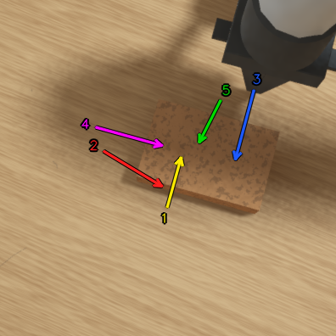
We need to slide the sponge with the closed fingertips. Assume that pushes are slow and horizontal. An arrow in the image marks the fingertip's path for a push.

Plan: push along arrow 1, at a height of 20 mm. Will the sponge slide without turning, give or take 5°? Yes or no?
No
